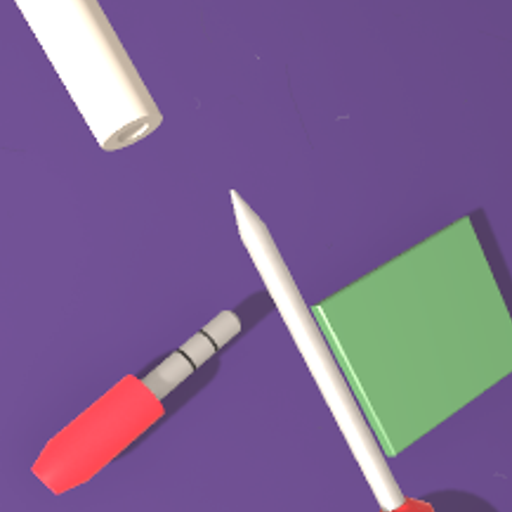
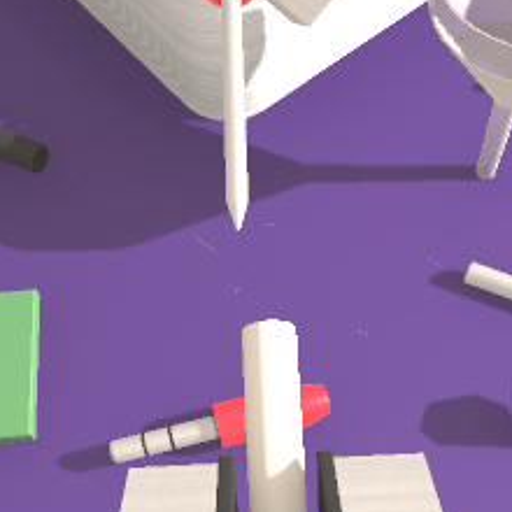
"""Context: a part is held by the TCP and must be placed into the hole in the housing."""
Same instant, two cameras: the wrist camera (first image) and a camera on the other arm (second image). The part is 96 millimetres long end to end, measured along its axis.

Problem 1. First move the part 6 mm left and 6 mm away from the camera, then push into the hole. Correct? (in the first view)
Not yet. Tilt the part's back end 3 degrees towards the camera, pivoting on its tip. Then make that move, and guide it straight in.
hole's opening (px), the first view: (132, 132)
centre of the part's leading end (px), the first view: (232, 190)
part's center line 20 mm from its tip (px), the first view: (327, 376)
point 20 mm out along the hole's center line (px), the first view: (236, 312)
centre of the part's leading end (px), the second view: (238, 229)
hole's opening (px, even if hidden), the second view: (268, 330)
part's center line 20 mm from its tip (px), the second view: (233, 94)
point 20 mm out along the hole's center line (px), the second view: (261, 189)
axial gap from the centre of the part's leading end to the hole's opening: 10 mm
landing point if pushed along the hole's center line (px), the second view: (241, 308)
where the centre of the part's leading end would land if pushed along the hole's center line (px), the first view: (175, 87)
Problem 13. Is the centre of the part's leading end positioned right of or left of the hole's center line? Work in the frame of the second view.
left
